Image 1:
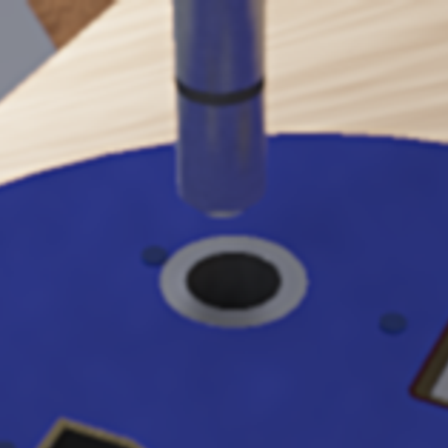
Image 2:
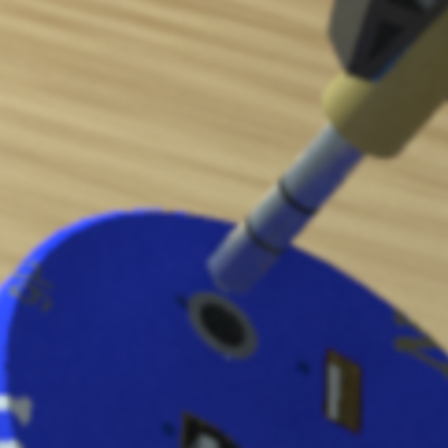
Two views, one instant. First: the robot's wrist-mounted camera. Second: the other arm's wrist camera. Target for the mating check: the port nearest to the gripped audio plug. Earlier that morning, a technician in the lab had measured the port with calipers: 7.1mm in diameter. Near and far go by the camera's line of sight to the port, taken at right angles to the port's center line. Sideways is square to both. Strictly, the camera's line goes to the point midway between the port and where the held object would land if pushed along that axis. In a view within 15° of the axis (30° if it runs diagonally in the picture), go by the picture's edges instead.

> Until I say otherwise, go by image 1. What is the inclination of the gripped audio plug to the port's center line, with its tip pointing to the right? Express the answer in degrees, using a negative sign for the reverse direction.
1
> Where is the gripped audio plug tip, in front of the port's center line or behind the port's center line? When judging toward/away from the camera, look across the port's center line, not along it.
Behind
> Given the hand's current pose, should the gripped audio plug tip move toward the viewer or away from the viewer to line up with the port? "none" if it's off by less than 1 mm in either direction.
Toward
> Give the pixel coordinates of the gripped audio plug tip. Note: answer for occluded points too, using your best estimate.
[222, 199]
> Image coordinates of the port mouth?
[233, 281]
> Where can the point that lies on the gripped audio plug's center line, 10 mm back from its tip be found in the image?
[220, 66]
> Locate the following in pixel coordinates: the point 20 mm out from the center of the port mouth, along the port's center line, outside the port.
[237, 13]
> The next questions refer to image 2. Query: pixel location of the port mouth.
[222, 325]
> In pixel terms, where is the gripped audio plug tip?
[226, 279]
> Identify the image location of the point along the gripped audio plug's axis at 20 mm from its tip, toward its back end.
[315, 176]
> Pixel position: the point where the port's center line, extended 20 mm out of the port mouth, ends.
[315, 225]
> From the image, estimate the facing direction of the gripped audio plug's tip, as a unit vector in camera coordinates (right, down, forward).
[-0.58, 0.64, 0.51]
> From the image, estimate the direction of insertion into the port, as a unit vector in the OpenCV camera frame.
[-0.60, 0.63, 0.50]
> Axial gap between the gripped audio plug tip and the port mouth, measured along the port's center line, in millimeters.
4.0 mm
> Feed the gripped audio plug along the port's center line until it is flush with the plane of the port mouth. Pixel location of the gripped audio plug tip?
[208, 299]
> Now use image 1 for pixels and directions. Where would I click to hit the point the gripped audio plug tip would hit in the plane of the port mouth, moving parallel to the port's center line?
[222, 247]
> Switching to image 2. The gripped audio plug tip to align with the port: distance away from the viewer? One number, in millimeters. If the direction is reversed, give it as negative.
-2.1
